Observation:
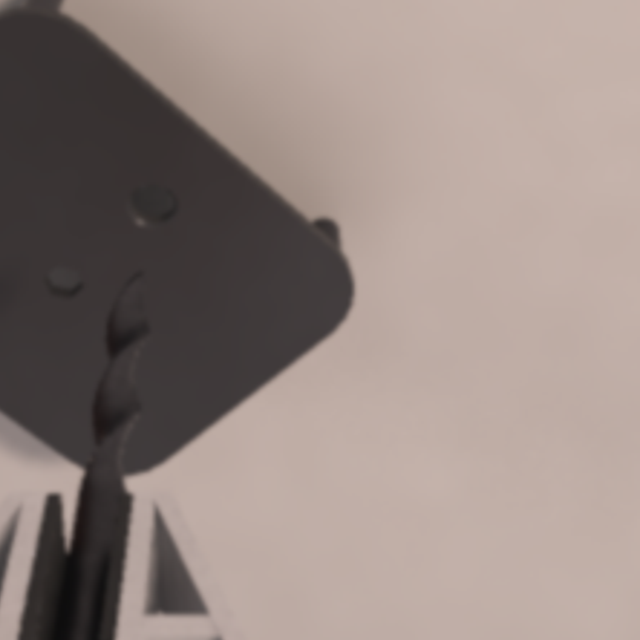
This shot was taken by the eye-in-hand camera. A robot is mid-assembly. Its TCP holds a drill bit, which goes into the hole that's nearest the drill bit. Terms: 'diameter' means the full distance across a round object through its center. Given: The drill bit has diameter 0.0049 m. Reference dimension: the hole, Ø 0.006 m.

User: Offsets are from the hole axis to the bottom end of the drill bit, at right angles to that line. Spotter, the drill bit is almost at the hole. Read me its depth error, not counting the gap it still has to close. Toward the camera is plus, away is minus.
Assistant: +3.8 mm
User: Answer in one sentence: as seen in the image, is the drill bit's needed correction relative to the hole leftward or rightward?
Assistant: Its needed correction is rightward.
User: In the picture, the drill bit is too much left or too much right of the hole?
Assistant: Too much left
